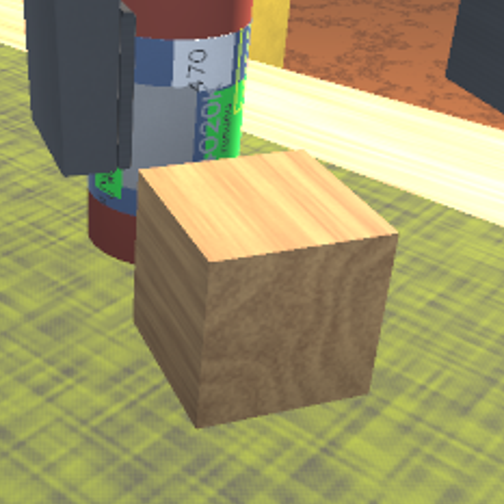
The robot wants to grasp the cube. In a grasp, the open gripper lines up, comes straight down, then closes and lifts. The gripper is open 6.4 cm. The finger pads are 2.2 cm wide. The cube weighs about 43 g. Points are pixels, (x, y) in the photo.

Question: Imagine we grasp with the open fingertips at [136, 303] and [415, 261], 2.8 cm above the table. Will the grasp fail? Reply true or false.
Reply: false
